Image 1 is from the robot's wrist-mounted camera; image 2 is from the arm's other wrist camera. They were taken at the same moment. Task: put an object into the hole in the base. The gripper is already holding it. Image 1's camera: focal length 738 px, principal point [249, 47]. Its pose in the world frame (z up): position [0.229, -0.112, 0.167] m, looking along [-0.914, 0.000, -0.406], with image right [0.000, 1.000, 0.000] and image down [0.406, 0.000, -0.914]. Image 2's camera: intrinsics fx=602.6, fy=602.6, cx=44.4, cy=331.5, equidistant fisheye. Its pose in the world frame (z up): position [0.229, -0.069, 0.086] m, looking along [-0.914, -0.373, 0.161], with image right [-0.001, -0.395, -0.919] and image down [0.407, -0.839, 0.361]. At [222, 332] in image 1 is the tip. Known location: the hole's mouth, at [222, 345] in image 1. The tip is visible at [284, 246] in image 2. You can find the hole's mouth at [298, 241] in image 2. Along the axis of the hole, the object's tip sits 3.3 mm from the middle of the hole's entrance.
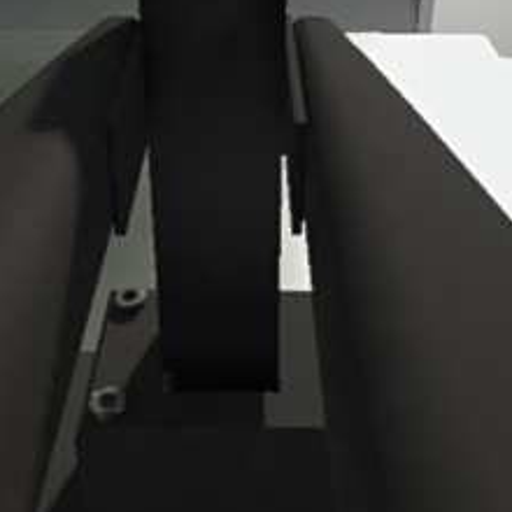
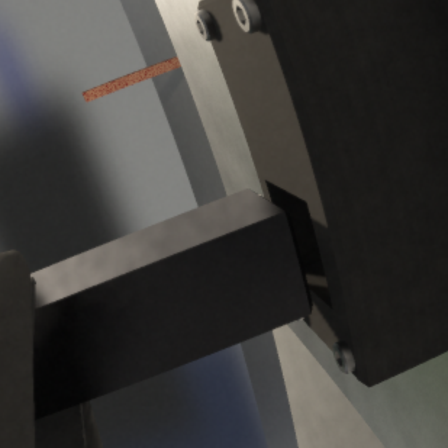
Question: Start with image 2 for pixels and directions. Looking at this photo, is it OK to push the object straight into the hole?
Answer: Yes. It's lined up and straight, so slide it straight in.
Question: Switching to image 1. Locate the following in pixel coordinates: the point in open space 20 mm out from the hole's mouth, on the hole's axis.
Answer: [220, 268]
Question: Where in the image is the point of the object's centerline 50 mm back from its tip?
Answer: [218, 118]
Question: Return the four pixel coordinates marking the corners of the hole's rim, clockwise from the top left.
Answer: [171, 305], [276, 305], [280, 392], [159, 392]
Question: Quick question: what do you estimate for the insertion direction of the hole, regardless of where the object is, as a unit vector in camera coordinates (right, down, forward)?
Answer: [0.00, 0.91, 0.41]
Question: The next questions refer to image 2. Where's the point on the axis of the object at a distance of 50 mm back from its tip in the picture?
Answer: [61, 332]
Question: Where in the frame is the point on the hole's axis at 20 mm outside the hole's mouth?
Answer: [211, 275]
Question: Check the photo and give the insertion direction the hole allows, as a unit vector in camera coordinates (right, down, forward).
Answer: [0.92, -0.36, -0.16]
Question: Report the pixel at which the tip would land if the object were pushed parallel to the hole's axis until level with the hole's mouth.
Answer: [297, 240]
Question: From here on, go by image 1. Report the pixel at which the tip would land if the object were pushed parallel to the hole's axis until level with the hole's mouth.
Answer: [222, 344]
